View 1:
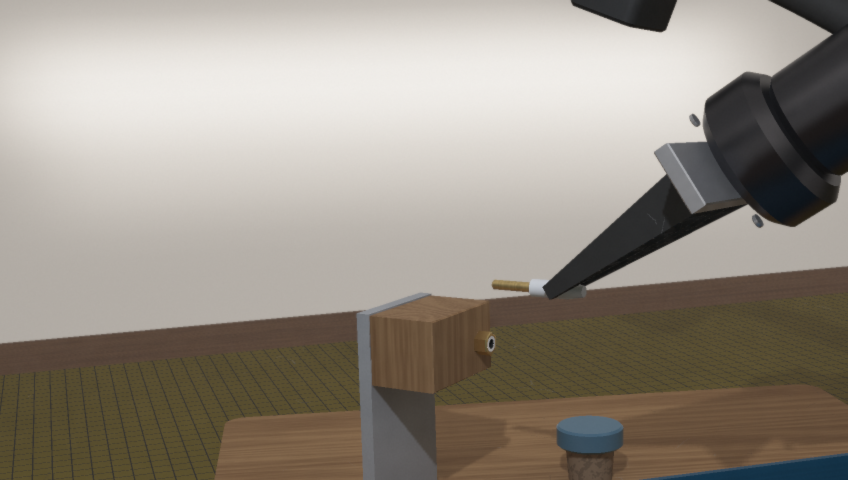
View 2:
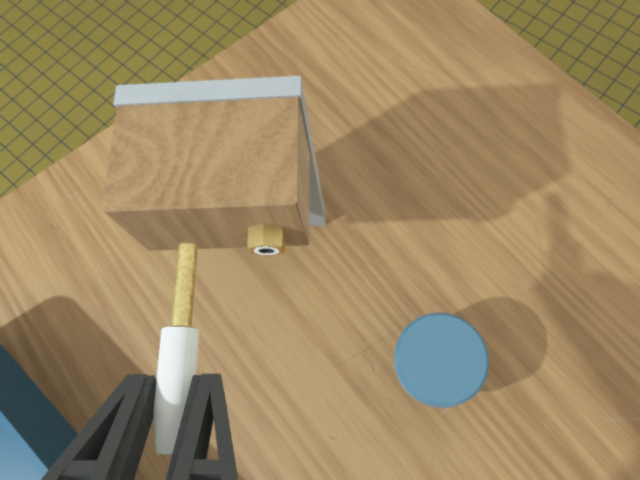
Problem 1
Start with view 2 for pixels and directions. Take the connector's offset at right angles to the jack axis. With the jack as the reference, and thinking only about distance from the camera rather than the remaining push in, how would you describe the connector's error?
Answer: Closer to the camera than the target
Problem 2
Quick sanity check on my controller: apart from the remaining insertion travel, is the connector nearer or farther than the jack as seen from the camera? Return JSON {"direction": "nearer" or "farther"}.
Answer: {"direction": "nearer"}
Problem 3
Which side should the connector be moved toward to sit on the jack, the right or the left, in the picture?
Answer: right
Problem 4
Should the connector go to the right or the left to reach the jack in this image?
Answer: The right
